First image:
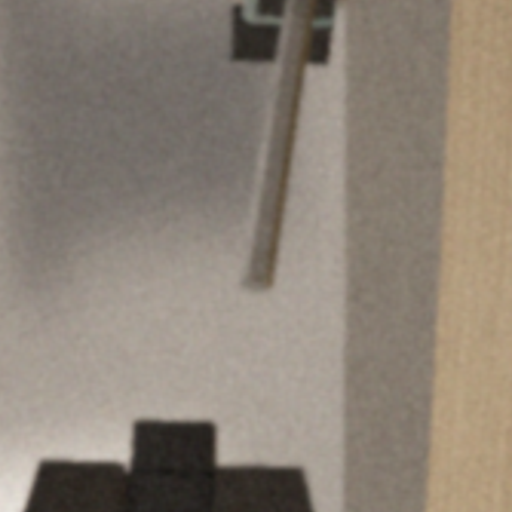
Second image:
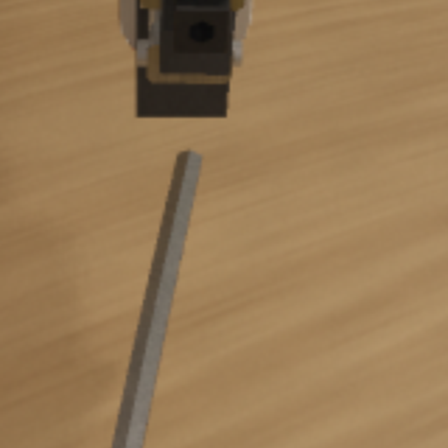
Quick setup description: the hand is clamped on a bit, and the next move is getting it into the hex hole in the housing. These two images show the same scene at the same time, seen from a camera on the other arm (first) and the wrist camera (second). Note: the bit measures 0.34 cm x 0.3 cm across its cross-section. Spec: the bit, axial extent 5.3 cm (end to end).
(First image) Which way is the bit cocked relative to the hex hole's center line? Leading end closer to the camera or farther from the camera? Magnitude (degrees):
farther, 10.8°
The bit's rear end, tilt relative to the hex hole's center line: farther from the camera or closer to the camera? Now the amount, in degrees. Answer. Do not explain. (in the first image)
closer, 10.8°
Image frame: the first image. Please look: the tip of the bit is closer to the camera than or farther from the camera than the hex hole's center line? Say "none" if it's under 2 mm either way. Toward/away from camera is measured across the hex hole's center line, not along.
none
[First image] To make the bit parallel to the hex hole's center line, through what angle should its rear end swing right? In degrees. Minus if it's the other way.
-5.7
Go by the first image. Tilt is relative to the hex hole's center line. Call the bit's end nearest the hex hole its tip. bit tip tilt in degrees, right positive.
-5.7
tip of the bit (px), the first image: (255, 287)
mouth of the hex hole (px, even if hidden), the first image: (176, 435)
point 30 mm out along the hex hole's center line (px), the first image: (194, 185)
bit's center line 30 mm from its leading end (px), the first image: (293, 48)
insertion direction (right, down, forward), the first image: [0.02, 0.87, -0.49]
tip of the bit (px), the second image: (190, 157)
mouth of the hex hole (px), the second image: (201, 32)
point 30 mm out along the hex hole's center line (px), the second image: (207, 205)
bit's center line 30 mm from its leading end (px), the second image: (141, 381)
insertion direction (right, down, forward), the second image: [-0.06, -0.87, 0.49]
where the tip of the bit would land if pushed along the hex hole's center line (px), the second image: (188, 73)
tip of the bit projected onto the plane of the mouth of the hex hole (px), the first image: (251, 431)
